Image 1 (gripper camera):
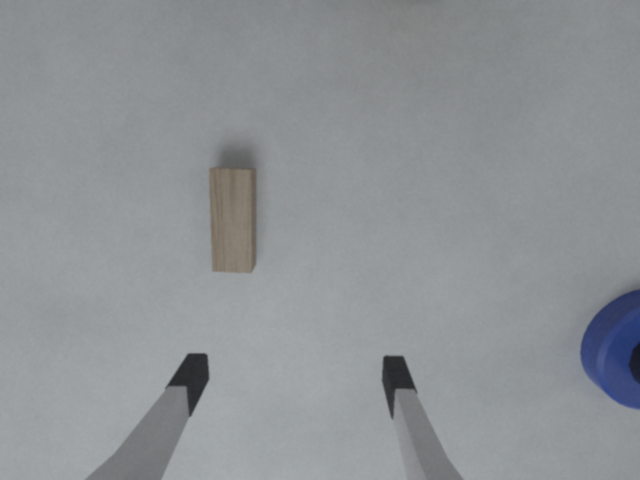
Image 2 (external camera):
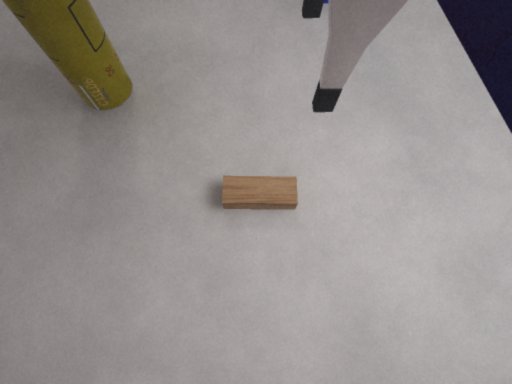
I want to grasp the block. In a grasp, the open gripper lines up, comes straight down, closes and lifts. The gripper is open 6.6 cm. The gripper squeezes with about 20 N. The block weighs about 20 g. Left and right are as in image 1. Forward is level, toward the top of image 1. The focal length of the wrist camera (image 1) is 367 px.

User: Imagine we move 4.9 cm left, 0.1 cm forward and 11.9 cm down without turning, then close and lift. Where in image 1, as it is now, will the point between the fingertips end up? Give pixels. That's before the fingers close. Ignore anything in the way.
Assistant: [238, 264]

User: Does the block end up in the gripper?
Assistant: Yes
